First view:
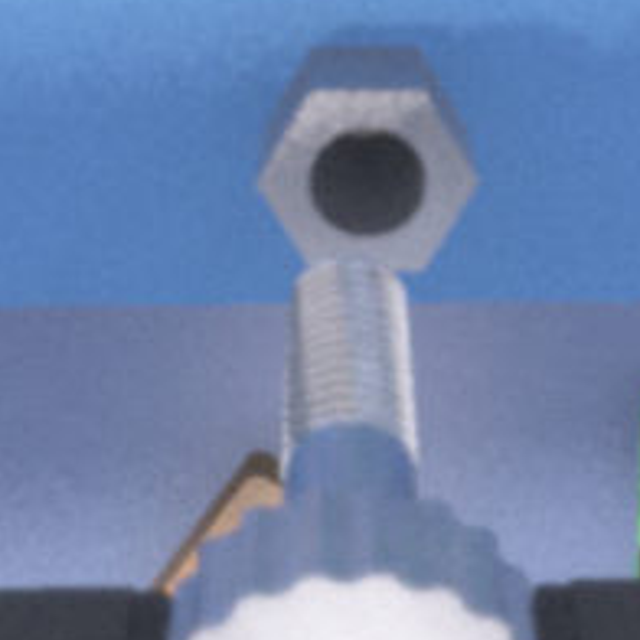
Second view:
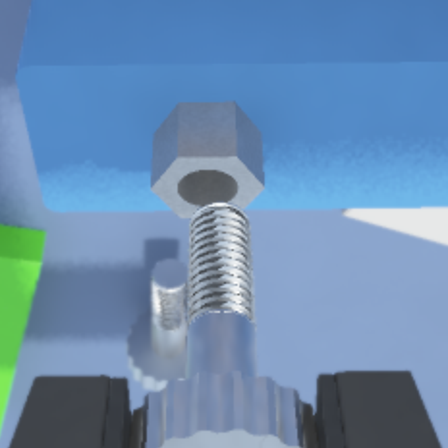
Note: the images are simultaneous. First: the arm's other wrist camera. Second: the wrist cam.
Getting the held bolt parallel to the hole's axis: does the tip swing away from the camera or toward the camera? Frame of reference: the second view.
Toward
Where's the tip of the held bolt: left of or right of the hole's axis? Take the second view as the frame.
Right
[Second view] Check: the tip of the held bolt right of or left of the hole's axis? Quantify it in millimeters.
Right, 2.0 mm
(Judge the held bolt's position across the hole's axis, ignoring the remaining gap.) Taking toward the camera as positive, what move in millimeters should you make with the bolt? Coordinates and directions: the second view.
-5.9 mm
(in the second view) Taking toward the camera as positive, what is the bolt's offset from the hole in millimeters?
5.9 mm
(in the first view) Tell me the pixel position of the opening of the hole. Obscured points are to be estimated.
(367, 182)
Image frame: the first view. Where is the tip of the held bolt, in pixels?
(347, 300)
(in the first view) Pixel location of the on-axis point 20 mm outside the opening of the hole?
(372, 284)
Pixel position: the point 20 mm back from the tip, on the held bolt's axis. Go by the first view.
(349, 463)
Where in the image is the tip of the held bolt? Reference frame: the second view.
(219, 222)
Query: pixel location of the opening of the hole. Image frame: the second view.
(207, 188)
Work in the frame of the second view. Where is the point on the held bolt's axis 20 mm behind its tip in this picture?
(221, 326)
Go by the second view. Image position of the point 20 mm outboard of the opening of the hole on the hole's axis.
(208, 291)
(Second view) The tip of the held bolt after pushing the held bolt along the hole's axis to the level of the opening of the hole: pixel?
(218, 167)
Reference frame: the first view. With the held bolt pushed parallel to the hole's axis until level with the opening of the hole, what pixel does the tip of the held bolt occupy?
(346, 243)
